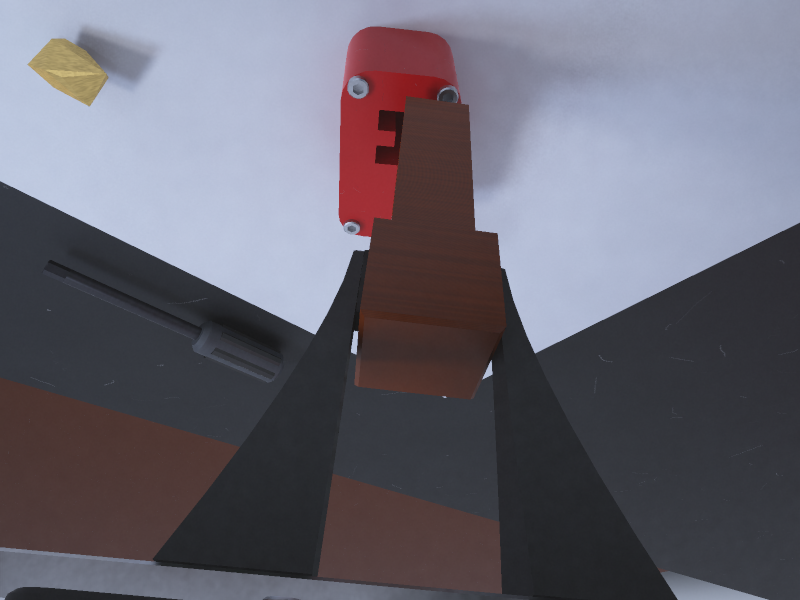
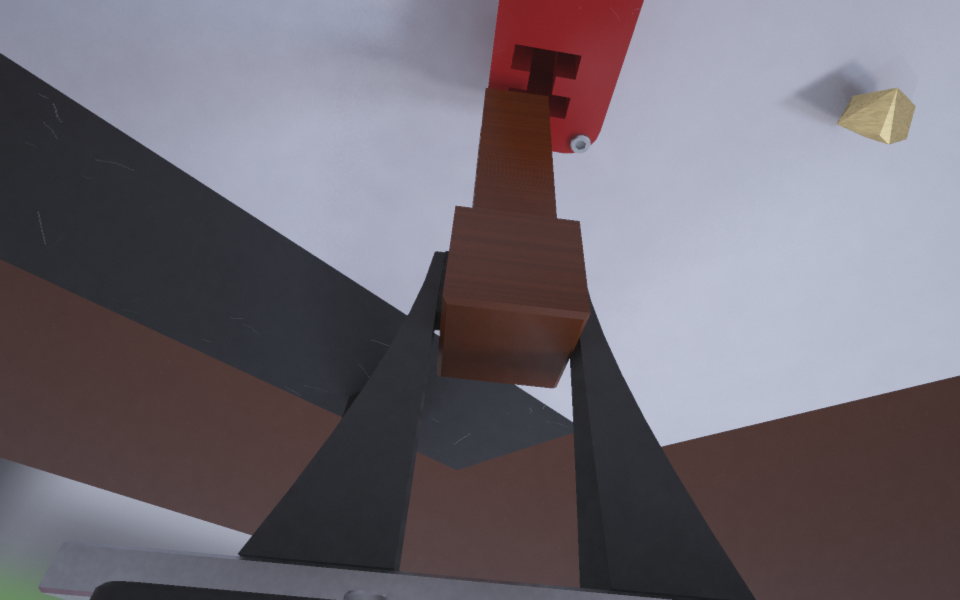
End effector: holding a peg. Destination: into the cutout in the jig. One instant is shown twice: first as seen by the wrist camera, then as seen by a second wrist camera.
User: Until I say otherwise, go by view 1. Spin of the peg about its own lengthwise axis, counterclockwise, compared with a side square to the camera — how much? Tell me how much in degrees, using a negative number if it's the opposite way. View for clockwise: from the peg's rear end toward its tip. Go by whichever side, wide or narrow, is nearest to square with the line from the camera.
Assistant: -7
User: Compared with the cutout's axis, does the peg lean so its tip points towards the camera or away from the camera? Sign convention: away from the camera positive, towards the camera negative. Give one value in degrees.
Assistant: 1
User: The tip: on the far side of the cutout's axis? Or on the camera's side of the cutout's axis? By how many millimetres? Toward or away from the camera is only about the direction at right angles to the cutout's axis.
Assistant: 8.3 mm to the camera's side
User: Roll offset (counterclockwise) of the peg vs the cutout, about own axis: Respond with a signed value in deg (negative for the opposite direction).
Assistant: 0
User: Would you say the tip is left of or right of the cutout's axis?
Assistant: Right
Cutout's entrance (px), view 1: [406, 140]
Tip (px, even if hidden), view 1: [432, 127]
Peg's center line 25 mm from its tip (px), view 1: [430, 173]
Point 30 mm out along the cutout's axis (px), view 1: [408, 194]
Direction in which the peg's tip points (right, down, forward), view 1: [0.07, -0.76, 0.65]
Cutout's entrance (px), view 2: [541, 83]
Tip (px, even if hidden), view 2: [512, 120]
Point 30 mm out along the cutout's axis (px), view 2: [535, 132]
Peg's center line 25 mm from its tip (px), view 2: [510, 164]
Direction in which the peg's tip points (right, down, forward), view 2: [0.06, -0.76, 0.65]
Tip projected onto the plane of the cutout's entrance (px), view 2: [514, 108]
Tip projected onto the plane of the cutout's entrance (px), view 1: [431, 116]
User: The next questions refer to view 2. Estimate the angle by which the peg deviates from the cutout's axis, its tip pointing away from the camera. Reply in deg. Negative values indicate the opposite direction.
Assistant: 0
